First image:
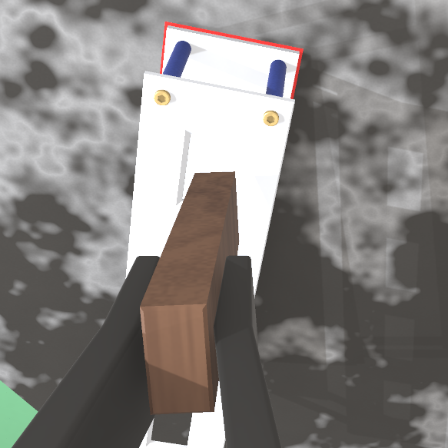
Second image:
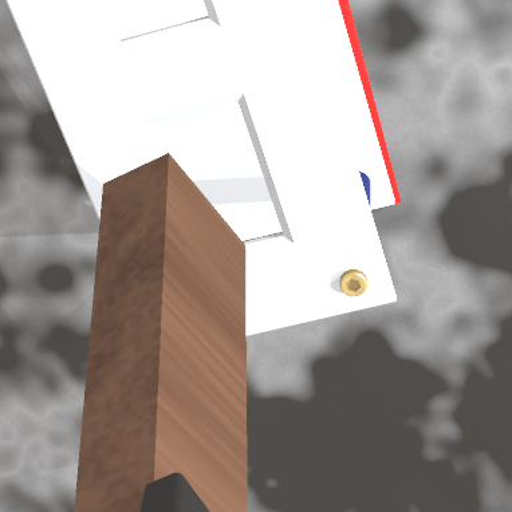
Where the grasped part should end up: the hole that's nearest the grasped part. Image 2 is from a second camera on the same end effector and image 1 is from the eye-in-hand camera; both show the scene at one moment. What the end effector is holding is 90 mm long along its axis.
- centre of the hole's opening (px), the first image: [208, 174]
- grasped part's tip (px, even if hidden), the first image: [217, 207]
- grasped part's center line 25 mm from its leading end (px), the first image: [209, 236]
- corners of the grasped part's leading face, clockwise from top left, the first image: [197, 174], [233, 173], [236, 238], [202, 240]
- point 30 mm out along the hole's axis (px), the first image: [193, 233]
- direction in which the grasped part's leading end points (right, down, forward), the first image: [-0.05, -0.30, 0.95]
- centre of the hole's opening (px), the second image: [219, 184]
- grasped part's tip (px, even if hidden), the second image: [176, 212]
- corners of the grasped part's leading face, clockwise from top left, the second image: [109, 181], [167, 154], [239, 241], [184, 265]
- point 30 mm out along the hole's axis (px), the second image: [197, 283]
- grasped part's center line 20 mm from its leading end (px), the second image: [172, 313]
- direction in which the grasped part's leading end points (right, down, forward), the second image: [-0.06, -0.78, 0.63]
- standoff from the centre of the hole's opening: 12.0 mm
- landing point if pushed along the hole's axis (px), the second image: [185, 175]
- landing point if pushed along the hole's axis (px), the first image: [222, 184]

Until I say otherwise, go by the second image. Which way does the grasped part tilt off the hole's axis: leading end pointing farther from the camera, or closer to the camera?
closer

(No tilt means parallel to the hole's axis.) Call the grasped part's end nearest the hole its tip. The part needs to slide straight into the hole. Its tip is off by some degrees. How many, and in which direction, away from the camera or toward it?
14.1 degrees, toward the camera.

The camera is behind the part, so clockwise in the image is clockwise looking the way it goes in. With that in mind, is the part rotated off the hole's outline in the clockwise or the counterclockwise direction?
It's rotated off in the counterclockwise direction.

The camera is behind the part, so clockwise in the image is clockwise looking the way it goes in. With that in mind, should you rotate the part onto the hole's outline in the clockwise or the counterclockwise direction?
Rotate it in the clockwise direction.

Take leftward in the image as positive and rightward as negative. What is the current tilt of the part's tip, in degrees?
8.1°

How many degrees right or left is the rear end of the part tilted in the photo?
8.1° right.

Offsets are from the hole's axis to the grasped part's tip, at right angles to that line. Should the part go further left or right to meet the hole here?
right

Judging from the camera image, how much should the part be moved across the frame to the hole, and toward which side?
5.1 mm toward the right
